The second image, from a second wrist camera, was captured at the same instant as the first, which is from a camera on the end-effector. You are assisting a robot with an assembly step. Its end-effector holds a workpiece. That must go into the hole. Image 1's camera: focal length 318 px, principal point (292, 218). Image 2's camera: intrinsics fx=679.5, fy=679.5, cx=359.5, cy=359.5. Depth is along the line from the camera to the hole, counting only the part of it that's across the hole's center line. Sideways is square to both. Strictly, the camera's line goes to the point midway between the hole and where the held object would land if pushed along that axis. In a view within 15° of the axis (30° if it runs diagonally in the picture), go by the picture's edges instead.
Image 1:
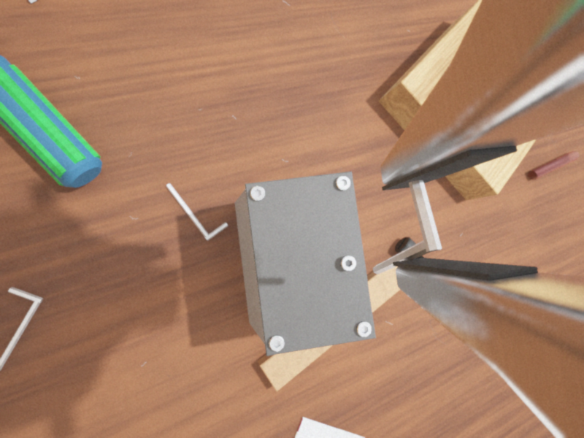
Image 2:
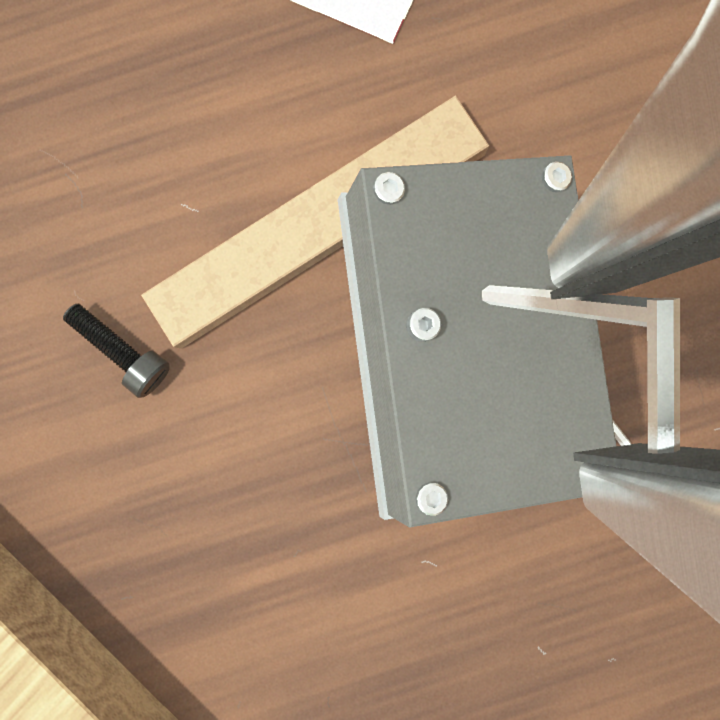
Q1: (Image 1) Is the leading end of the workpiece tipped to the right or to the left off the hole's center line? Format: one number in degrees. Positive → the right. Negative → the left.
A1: 3
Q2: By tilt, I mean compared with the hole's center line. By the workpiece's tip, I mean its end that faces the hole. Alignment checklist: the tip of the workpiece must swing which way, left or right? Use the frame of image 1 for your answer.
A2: left
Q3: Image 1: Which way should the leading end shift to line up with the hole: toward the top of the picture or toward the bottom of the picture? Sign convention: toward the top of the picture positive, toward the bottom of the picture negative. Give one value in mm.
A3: -0.3
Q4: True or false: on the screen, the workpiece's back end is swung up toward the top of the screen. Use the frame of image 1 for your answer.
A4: True
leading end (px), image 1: (376, 269)
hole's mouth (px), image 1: (349, 263)
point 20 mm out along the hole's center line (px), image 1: (361, 266)
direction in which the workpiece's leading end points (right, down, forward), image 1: [-0.03, 0.29, 0.96]
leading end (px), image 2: (489, 294)
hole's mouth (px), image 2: (426, 323)
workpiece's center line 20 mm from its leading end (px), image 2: (550, 301)
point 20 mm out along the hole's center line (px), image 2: (457, 309)
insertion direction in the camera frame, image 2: [-0.19, 0.08, 0.98]
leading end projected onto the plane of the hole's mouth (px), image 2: (424, 325)
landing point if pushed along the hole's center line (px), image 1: (349, 262)
